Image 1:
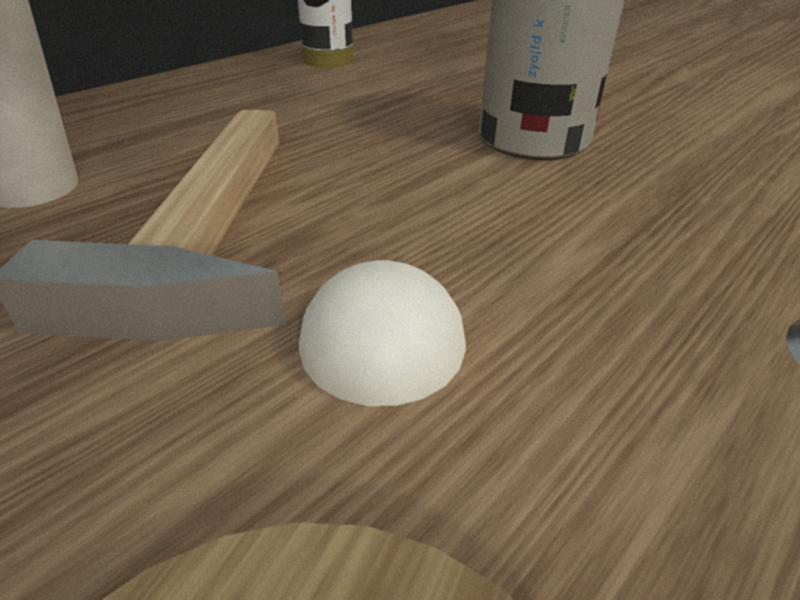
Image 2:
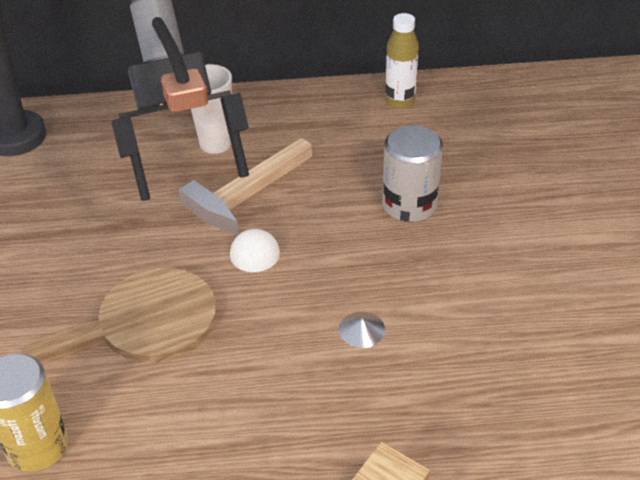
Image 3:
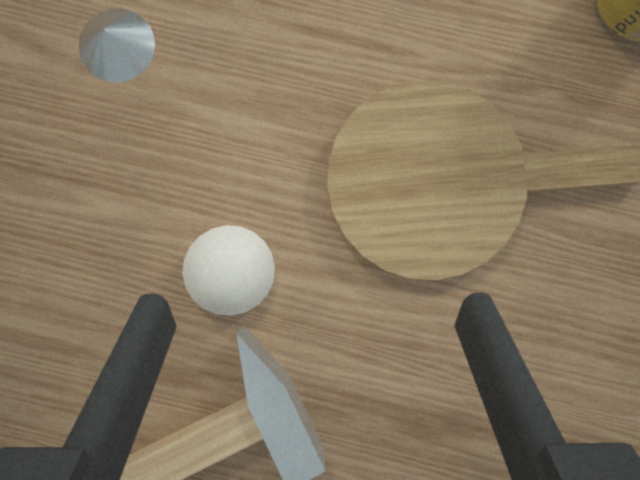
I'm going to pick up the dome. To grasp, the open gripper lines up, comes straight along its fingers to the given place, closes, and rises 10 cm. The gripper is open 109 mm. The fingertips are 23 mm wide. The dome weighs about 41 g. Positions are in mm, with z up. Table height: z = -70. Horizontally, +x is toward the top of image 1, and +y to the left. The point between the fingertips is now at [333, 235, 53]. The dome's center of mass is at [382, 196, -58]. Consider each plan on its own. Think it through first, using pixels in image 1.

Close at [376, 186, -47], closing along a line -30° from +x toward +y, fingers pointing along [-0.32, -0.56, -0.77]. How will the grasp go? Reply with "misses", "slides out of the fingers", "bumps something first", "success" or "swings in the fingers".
Open fingertips: [317, 410] and [471, 237]
Their height above the table: 23 mm
Way in: clear.
The fingers overlap it by 20 mm from their tips.
They meet a corner or a slope.
That's too steep for friction to hold.
Answer: slides out of the fingers

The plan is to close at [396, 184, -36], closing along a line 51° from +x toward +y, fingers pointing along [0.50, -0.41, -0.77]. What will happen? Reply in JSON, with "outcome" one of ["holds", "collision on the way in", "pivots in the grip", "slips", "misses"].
Open fingertips: [311, 204] and [546, 309]
Their height above the table: 34 mm
Way in: clear.
The fingers overlap it by 7 mm from their tips.
They meet a corner or a slope.
That's too steep for friction to hold.
Answer: {"outcome": "slips"}
